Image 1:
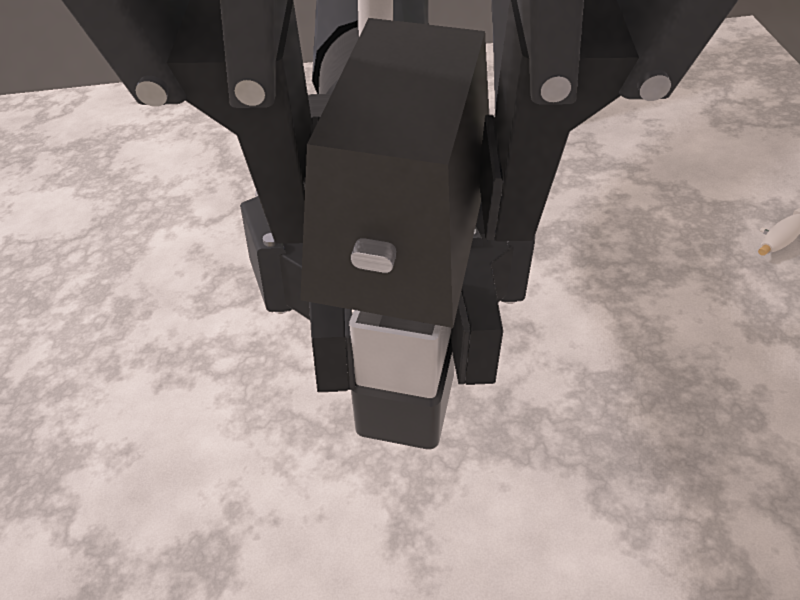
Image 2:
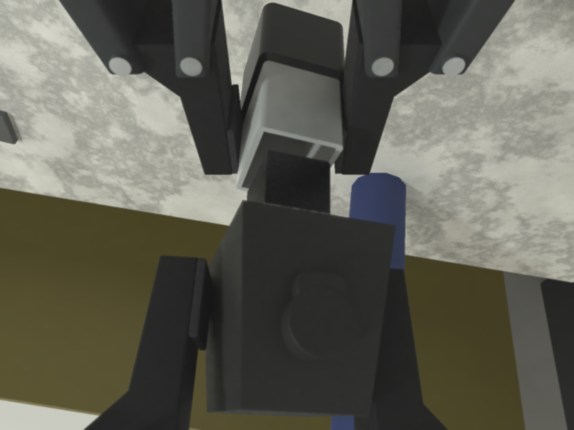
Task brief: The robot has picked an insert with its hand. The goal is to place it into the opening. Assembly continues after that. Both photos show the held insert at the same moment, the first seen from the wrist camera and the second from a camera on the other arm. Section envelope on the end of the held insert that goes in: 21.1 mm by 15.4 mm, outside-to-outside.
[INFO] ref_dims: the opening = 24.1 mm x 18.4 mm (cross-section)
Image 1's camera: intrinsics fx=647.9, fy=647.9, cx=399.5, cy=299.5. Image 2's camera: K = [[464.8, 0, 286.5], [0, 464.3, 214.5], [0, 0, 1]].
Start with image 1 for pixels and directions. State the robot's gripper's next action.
Swing the insert's tail end 7° away from the camera, pivoting on its tip. Shift the insert 1 mm toward the camera. Then slide it straight in.
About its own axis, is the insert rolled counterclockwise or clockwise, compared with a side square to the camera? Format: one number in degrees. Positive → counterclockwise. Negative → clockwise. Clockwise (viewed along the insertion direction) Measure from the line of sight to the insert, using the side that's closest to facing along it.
-13
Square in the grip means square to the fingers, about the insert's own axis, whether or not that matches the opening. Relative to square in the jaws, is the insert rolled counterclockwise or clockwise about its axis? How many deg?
13° clockwise
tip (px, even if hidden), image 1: (405, 282)
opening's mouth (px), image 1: (404, 293)
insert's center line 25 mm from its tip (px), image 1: (404, 208)
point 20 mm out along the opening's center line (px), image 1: (404, 230)
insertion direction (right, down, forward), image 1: [0.01, 0.70, 0.72]
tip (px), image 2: (286, 175)
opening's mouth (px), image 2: (286, 168)
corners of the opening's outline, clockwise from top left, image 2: (263, 131), (337, 148), (304, 199), (241, 187)
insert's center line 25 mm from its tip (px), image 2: (282, 269)
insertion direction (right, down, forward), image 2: [0.03, -0.85, 0.52]
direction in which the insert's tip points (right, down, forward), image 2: [0.04, -0.91, 0.41]
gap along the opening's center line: 3 mm
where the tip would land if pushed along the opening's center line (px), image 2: (286, 166)
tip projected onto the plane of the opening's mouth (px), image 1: (405, 290)
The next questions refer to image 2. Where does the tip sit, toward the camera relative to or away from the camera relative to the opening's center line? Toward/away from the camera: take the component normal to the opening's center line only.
toward
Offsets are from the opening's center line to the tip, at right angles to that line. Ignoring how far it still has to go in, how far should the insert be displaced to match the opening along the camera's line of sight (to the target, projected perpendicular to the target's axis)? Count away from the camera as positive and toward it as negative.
+1 mm
